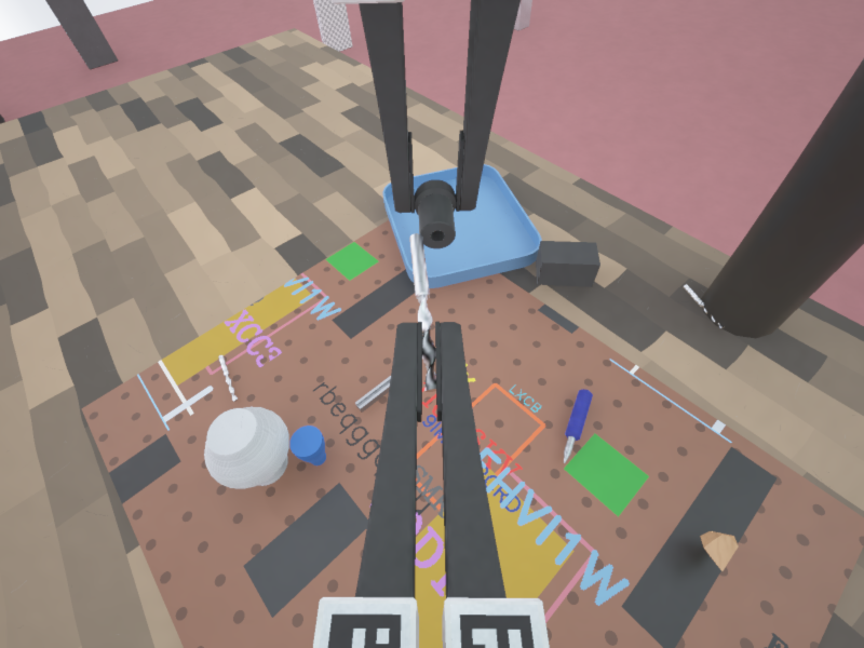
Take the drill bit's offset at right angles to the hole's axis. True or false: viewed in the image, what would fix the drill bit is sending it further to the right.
True
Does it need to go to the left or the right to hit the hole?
right
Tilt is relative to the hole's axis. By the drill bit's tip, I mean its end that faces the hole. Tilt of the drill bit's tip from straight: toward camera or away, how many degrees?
Toward, 5°
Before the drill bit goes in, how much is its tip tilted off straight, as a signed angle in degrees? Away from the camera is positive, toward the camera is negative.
-5°
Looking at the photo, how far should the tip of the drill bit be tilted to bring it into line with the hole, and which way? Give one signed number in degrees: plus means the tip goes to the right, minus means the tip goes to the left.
3°
